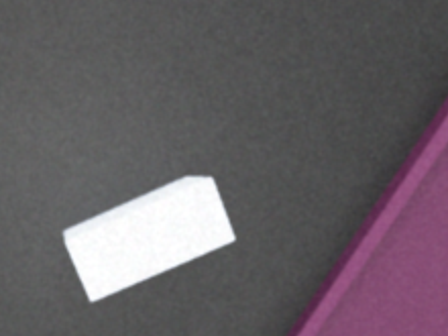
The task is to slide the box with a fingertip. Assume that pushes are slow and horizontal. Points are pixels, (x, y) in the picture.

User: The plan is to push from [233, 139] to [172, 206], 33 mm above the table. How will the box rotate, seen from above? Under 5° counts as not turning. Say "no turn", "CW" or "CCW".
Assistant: no turn
